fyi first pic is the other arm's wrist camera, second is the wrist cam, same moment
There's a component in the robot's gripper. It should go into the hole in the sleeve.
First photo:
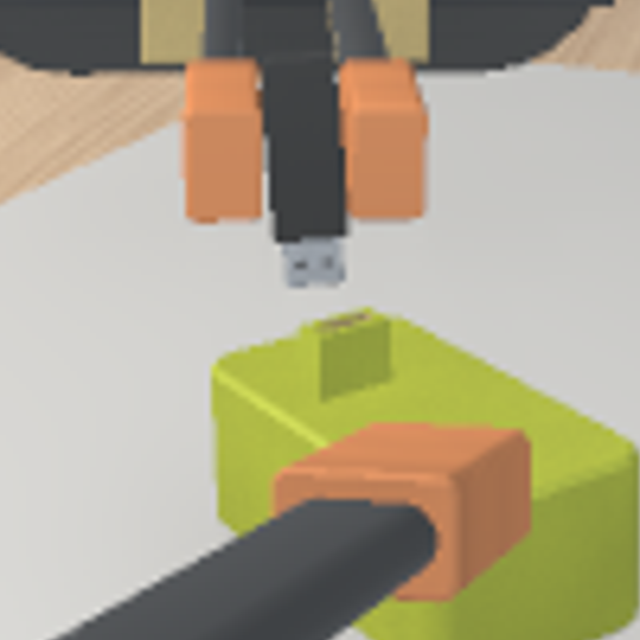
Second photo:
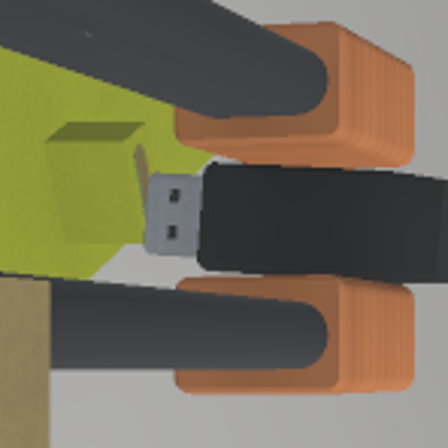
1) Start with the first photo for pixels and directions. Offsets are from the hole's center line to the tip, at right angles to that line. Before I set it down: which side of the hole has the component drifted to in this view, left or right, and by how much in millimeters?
Left, 3.8 millimeters
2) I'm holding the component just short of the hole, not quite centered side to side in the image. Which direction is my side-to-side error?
Leftward.
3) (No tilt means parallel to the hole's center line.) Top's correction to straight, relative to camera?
3° toward the camera.
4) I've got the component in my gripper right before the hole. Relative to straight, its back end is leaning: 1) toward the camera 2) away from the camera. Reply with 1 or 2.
2
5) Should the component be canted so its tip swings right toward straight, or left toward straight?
Left
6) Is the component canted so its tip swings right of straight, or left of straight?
Right
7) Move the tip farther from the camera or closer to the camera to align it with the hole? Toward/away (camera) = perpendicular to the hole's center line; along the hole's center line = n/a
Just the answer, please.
closer
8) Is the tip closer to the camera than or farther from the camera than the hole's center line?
farther
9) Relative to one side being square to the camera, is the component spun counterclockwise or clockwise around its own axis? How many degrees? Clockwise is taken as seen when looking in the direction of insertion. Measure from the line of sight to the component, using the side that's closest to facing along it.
Can't tell exactly from this view: somewhere between 35 deg clockwise and 15 deg counterclockwise. A closer look or another angle would help.
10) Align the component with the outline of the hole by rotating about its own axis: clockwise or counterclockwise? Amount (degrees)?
counterclockwise, 28 deg
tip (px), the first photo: (315, 283)
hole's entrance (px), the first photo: (344, 322)
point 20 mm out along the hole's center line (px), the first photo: (339, 183)
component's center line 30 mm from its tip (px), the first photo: (298, 74)
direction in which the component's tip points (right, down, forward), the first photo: [0.06, 0.98, 0.21]
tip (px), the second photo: (150, 213)
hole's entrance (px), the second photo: (144, 183)
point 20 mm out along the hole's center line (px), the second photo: (321, 184)
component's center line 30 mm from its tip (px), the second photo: (425, 230)
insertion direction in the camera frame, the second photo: [-0.95, -0.04, 0.32]
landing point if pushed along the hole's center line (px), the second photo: (117, 213)
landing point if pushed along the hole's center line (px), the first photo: (316, 308)
